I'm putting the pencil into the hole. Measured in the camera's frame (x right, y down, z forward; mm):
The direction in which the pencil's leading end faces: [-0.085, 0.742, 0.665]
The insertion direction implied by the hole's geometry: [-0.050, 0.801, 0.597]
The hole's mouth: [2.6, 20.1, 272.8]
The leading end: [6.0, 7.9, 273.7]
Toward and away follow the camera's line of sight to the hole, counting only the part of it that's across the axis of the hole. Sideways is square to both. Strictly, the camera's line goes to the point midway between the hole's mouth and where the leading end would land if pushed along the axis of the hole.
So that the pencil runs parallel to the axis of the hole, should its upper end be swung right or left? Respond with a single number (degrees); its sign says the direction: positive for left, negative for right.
2
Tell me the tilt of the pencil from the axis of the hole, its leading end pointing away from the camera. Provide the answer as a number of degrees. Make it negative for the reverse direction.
5
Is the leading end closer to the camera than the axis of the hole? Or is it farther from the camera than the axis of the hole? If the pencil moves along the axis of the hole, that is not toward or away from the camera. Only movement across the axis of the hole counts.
Farther
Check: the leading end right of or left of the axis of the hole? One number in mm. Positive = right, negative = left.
2.4
